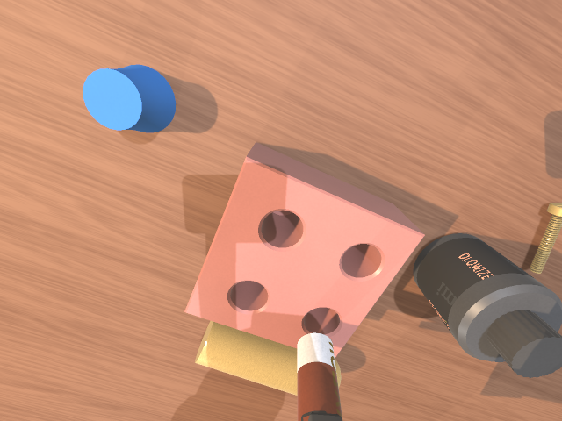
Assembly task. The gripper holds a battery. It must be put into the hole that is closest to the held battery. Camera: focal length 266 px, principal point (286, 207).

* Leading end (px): (314, 344)
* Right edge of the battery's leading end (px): (332, 343)
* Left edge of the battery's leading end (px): (297, 345)
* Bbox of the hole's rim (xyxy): [304, 309, 340, 336]
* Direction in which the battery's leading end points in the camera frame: [0.04, -0.45, 0.89]
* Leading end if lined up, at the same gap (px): (324, 337)
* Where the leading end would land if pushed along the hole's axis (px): (313, 329)
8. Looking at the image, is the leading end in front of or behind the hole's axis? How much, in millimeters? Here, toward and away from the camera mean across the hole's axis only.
2.9 mm behind
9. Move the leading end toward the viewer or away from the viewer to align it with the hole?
Toward
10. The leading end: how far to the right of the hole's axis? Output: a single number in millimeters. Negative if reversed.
-4.2
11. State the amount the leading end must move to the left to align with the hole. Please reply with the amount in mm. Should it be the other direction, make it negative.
-4.2
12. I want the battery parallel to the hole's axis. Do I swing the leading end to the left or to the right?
Left
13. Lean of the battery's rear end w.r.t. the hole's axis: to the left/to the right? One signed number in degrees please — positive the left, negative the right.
3.1
